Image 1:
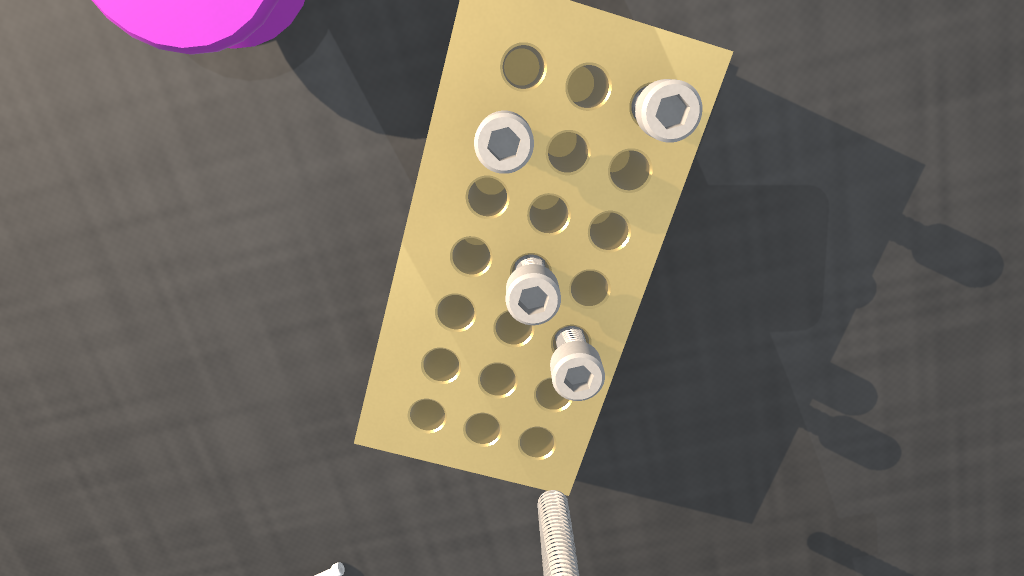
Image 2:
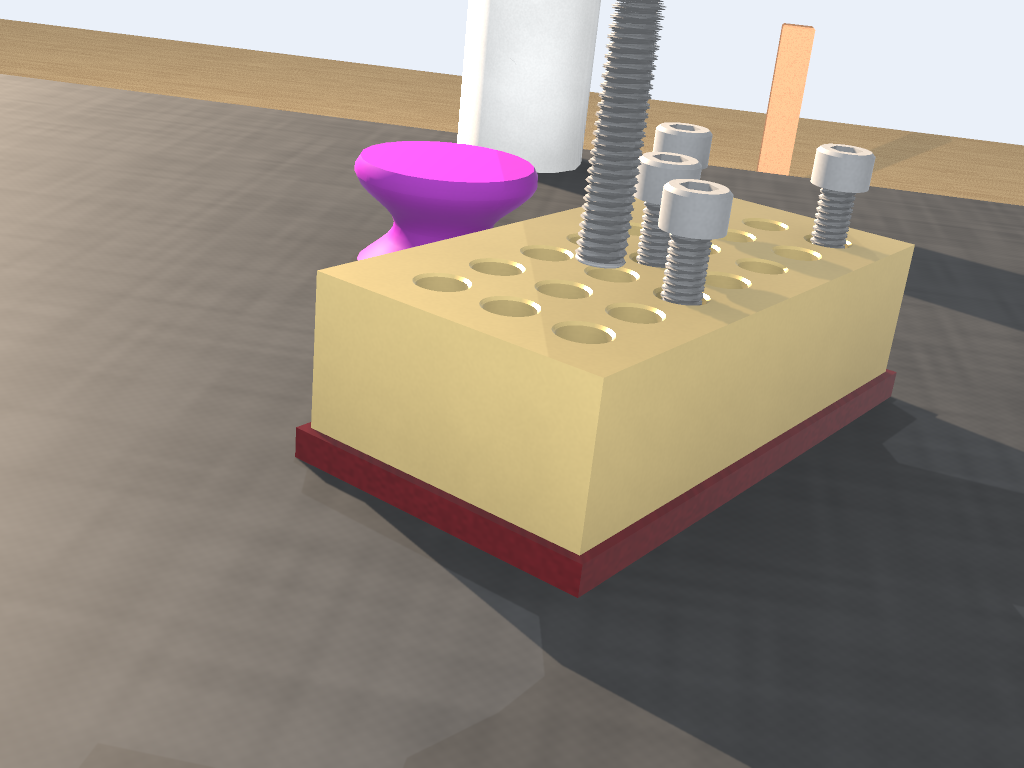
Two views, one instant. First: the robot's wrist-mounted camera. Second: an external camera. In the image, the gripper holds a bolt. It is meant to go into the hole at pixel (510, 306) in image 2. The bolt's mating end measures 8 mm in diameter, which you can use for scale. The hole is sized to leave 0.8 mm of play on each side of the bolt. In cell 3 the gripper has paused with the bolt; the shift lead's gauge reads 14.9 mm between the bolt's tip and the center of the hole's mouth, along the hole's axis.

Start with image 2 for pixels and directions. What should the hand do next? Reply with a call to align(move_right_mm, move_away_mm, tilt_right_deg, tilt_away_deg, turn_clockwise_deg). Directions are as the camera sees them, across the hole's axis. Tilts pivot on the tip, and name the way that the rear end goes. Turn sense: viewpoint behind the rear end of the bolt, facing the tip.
align(-13.5, 17.7, -1, -2, 0)
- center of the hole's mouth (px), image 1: [482, 429]
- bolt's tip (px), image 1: [552, 502]
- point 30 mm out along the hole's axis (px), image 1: [477, 498]
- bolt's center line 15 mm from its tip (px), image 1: [557, 540]
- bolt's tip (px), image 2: [599, 261]
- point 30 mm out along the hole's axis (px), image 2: [528, 131]
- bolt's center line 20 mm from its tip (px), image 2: [619, 130]
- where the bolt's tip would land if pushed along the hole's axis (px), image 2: [588, 351]
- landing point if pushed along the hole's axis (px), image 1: [549, 468]

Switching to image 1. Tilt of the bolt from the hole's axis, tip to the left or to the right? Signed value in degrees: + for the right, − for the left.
-1

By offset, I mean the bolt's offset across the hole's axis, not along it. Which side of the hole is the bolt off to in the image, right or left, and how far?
Right, 18.4 mm

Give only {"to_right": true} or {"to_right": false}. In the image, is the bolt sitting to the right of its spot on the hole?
{"to_right": true}
